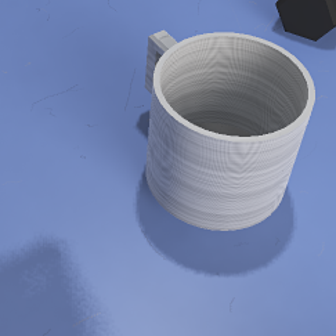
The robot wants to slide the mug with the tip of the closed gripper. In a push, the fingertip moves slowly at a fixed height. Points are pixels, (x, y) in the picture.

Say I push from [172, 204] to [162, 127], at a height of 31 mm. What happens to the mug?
It slides, and turns clockwise by about 25° (seen from above).
